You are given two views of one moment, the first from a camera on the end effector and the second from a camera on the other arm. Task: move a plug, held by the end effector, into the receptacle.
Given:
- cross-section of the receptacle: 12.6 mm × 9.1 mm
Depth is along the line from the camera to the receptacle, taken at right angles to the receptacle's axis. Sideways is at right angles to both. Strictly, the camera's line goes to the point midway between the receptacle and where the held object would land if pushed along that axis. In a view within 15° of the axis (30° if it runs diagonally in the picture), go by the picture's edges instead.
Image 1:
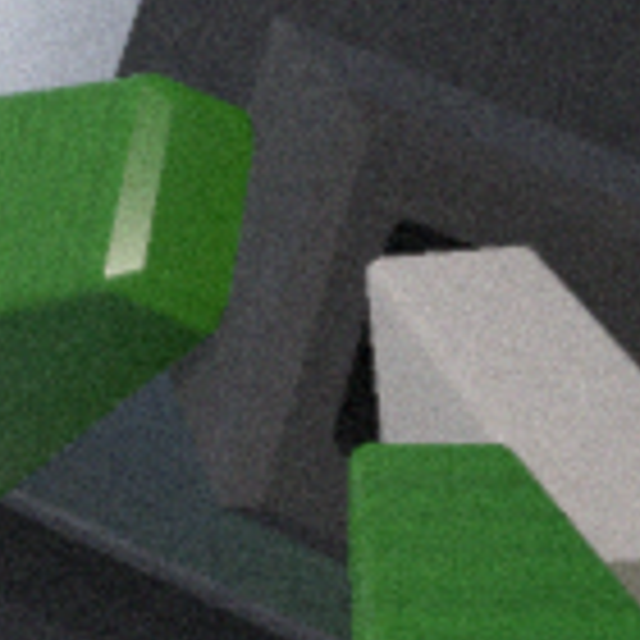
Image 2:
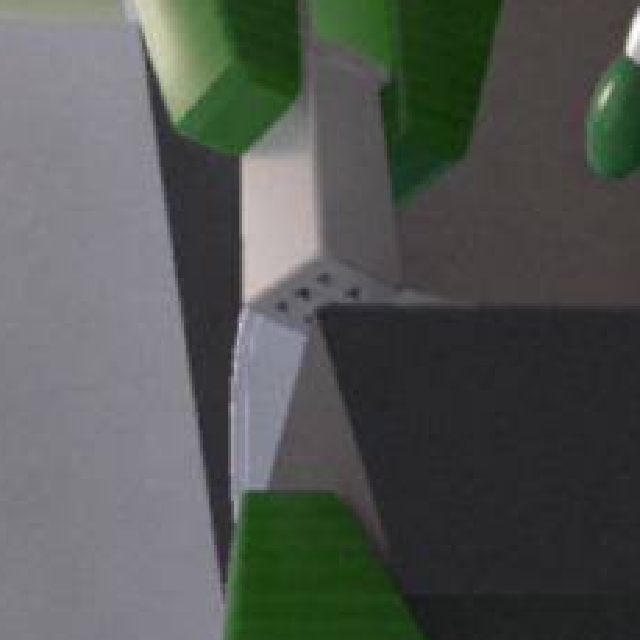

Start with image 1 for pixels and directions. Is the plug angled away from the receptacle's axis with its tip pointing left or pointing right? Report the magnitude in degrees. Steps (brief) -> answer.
Tip at (460, 371)
10 mm back along its center line: (560, 504)
If it were straight, that would be at (526, 458)
The difference has a component of 32.4 px right
At about 23.79 px/mm, that's 32.4 / 23.79 = 1.4 mm
Its tail end leans asin(1.4 / 10) = 8° that way, so its tip points left
Answer: Left, 8°

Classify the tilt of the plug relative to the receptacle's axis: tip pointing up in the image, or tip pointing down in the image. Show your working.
Tip at (460, 371)
10 mm back along its center line: (560, 504)
If it were straight, that would be at (526, 458)
The difference has a component of 47.4 px down in the image
At about 25.22 px/mm, that's 47.4 / 25.22 = 1.9 mm
Its tail end leans asin(1.9 / 10) = 11° that way, so its tip points up in the image
Answer: Up

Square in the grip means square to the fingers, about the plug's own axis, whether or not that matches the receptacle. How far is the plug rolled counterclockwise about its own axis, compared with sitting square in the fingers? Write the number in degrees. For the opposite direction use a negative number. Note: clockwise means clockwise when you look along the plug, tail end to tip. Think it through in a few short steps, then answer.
Across its tip, its midline runs from (374, 378) to (545, 364)
Square in the fingers, that would run from (374, 371) to (546, 371)
So it's rolled about 5° counterclockwise
Answer: 5

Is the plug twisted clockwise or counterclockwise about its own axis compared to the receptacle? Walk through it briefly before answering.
Across its tip, its midline runs from (374, 378) to (545, 364)
Matched to the receptacle, that would run from (379, 341) to (541, 401)
So it's rolled about 25° counterclockwise
Answer: Counterclockwise

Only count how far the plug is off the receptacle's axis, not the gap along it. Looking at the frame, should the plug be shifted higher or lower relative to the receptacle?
Lower
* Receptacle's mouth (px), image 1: (447, 367)
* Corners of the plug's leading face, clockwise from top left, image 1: (363, 256), (534, 242), (557, 486), (386, 501)
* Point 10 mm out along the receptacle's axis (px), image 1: (506, 446)
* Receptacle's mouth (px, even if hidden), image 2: (389, 386)
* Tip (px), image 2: (321, 300)
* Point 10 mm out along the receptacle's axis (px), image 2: (350, 274)
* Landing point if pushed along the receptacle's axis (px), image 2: (353, 402)
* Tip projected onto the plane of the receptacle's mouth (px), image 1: (411, 307)
